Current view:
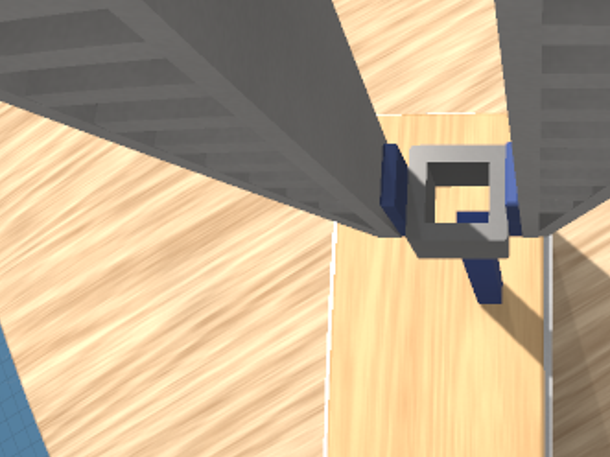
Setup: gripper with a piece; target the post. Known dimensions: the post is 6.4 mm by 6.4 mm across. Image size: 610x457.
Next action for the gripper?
It's lined up and straight, so guide it straight on.
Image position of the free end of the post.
[472, 225]
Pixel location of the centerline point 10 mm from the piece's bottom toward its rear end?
[459, 197]
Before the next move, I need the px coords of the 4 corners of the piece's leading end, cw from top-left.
[419, 170], [510, 170], [509, 259], [416, 259]
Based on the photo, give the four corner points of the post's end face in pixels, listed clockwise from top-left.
[461, 214], [483, 214], [482, 235], [461, 235]
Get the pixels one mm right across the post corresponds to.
5.3
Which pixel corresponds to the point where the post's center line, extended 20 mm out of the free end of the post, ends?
[463, 192]
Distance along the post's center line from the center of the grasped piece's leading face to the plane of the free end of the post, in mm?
7.3 mm
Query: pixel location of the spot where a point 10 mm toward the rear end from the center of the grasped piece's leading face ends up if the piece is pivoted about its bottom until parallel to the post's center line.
[458, 197]
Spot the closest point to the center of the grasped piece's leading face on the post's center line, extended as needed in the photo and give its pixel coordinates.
[469, 214]
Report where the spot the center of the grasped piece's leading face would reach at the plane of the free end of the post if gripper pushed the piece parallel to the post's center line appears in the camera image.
[467, 225]
